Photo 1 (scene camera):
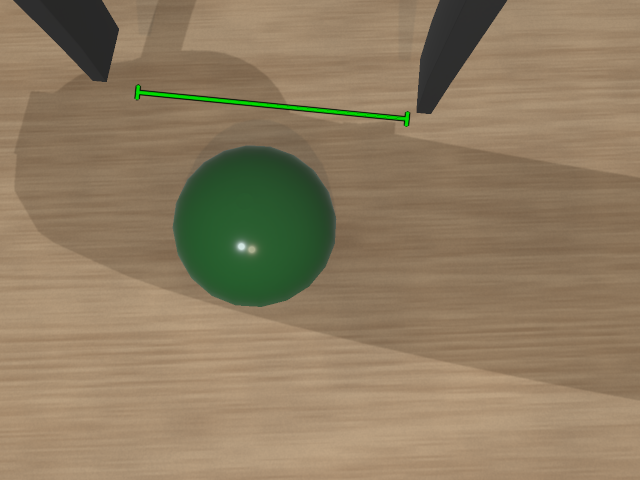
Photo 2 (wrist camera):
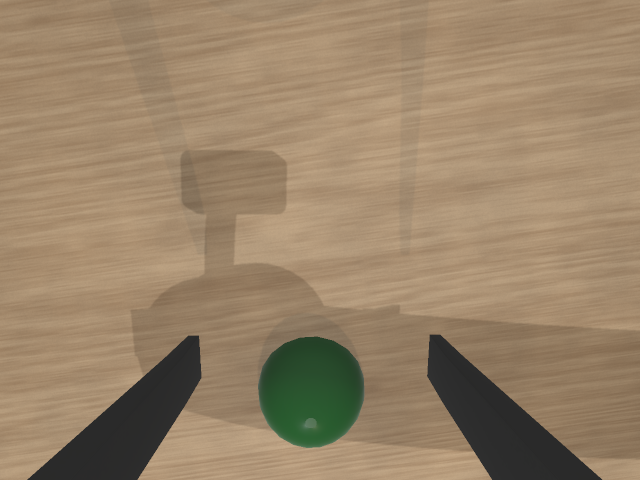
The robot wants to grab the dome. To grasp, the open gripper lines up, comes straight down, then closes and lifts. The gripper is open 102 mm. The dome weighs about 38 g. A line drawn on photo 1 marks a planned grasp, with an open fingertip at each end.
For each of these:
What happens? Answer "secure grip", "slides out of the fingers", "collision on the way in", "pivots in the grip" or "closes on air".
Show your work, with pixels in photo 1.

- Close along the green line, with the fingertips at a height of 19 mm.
Open fingertips: (137, 92) and (407, 119)
Way in: clear.
Between the pads: nothing. They close 7 mm to the side of it.
Answer: closes on air
